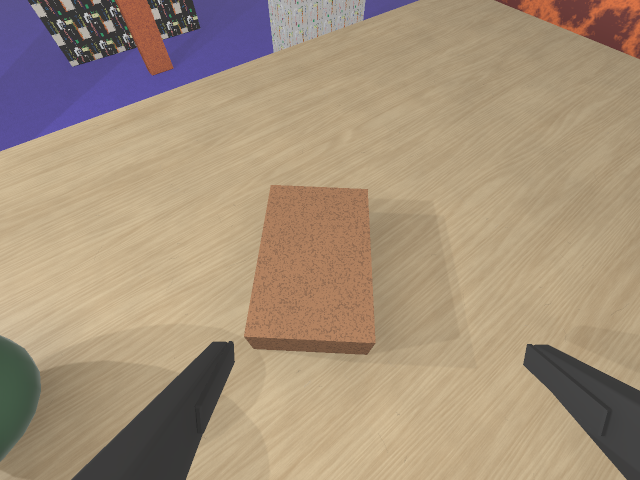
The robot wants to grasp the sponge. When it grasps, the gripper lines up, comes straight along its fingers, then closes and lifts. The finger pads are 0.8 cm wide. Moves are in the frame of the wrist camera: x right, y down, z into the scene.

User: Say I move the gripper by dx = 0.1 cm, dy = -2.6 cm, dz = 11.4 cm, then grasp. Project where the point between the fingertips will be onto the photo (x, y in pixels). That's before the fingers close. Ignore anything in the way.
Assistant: (348, 253)

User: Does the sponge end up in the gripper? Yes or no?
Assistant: No

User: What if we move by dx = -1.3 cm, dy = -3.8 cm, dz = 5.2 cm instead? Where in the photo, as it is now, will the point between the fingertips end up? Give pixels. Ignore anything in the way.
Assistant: (331, 235)

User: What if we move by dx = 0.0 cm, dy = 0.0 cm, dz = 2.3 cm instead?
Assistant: (367, 329)
